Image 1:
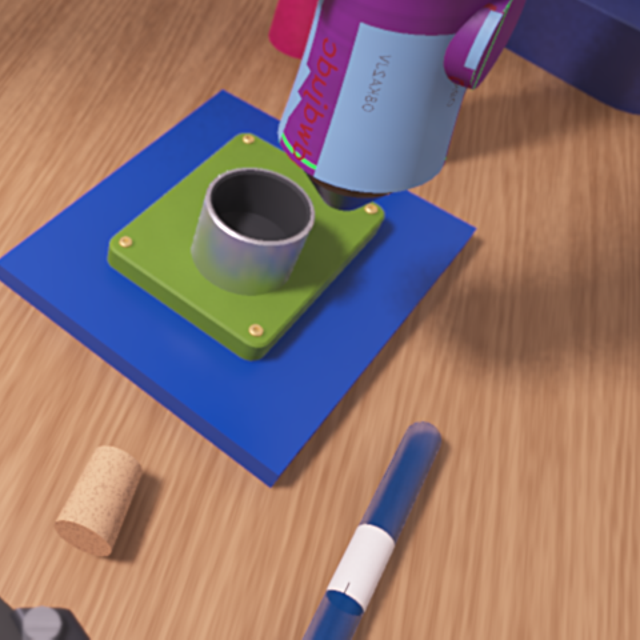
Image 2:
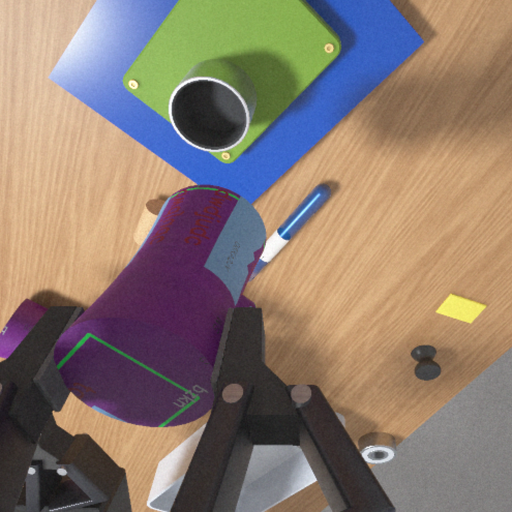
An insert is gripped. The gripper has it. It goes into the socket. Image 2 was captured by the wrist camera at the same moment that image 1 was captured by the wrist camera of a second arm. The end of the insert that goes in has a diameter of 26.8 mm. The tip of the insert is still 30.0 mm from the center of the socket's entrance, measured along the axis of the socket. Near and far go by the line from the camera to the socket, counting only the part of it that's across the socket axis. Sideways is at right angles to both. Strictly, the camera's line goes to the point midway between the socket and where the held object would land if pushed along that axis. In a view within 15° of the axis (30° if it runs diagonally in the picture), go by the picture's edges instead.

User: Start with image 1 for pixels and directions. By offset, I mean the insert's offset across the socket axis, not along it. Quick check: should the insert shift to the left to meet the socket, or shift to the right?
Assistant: It should shift to the left.
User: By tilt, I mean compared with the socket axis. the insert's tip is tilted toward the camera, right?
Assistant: yes
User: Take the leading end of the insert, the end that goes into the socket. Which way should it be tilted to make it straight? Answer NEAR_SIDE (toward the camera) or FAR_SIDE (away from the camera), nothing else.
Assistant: FAR_SIDE
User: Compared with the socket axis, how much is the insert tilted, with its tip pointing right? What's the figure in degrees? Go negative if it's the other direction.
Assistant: 6
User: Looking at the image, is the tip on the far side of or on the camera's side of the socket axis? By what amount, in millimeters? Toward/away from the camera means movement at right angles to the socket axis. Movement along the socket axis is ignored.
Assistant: camera's side, 20 mm
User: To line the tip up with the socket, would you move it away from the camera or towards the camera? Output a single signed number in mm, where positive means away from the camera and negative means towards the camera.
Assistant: 20
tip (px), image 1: [342, 197]
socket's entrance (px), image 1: [260, 204]
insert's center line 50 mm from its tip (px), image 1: [397, 26]
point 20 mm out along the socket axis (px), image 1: [277, 156]
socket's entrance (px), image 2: [209, 116]
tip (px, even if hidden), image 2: [226, 207]
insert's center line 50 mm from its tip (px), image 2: [184, 286]
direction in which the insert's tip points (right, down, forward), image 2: [0.05, -0.51, 0.86]
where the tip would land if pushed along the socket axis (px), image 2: [237, 171]
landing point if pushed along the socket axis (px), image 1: [308, 269]
